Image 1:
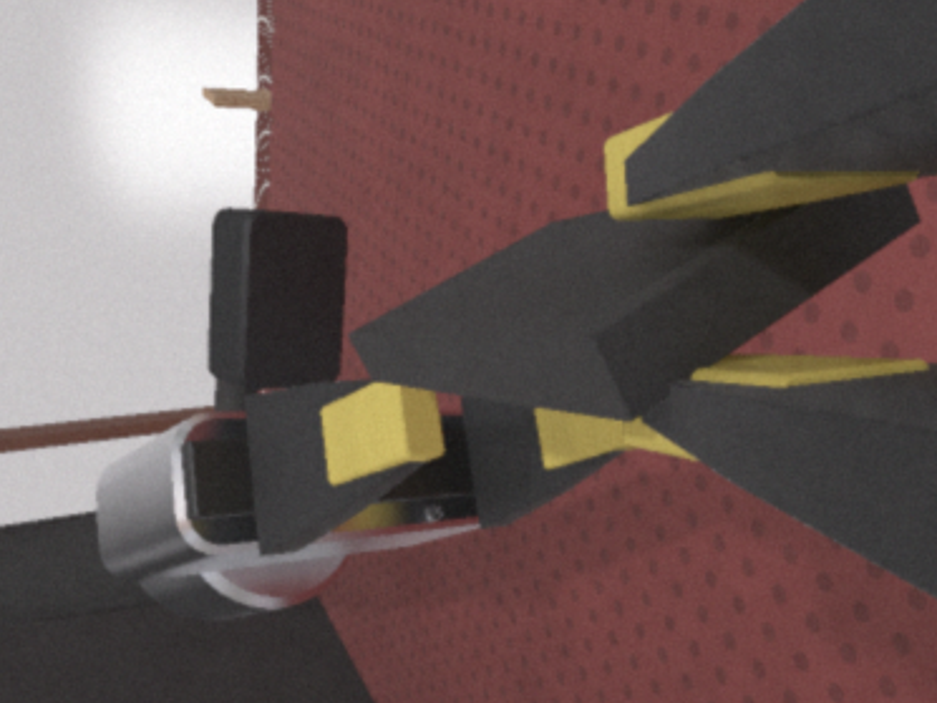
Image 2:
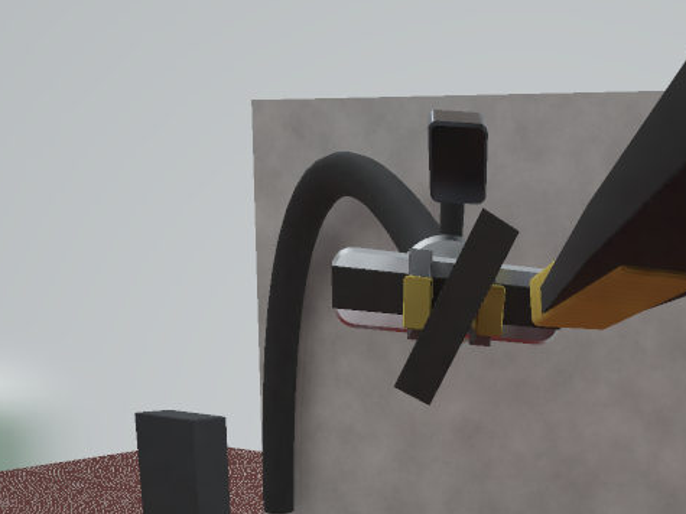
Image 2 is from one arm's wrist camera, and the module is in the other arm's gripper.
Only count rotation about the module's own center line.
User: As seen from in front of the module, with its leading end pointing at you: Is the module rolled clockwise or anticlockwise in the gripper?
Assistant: Clockwise
